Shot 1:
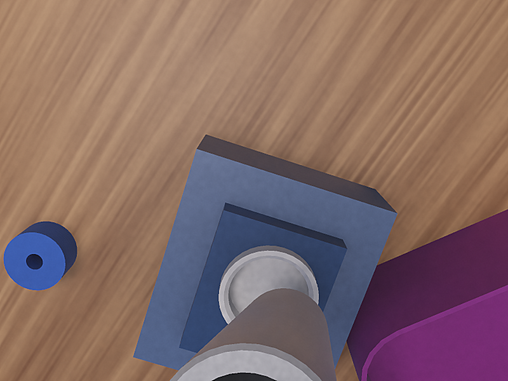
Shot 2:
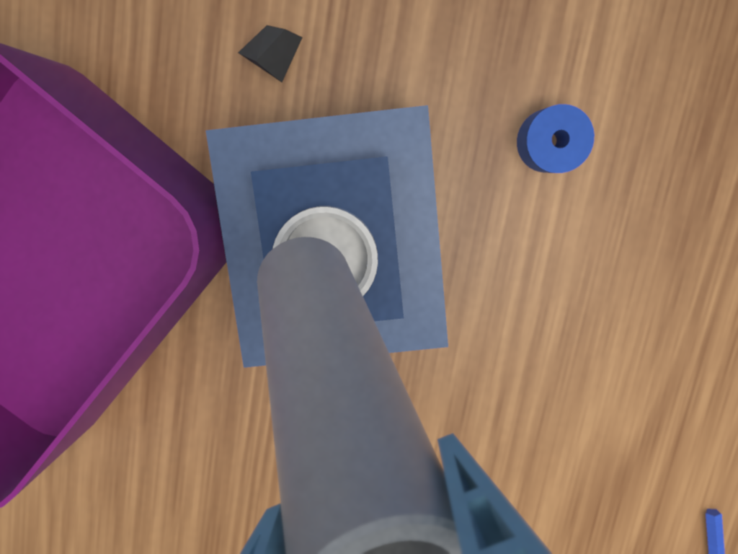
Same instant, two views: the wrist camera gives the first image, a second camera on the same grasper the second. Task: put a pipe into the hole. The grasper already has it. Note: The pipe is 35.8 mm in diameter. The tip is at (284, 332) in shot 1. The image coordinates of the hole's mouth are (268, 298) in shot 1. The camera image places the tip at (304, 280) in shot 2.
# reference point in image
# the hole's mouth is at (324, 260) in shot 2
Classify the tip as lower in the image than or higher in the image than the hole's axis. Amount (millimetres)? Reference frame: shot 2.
2.3 mm lower
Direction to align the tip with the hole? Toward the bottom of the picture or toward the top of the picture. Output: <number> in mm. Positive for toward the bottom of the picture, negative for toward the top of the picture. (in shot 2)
-2.3
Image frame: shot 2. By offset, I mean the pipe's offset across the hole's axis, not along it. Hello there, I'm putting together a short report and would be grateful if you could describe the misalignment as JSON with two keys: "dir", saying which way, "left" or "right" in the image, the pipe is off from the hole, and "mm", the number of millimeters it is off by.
{"dir": "left", "mm": 5.0}
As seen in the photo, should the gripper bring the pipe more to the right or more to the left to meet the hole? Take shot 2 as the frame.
It should bring it more to the right.
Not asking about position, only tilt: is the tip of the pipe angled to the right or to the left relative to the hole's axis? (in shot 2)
Left
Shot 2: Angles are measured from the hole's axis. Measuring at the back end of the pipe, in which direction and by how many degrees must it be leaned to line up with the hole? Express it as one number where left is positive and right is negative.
+13°
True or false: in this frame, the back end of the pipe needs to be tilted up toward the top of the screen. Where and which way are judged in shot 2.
True
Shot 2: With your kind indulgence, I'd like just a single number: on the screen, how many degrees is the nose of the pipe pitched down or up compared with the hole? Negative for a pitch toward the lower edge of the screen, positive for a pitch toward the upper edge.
+15°
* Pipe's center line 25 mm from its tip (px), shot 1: (280, 343)
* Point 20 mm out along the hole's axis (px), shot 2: (320, 268)
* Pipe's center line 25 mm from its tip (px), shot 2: (313, 311)
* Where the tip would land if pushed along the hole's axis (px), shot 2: (313, 265)
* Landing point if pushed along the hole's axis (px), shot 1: (280, 298)
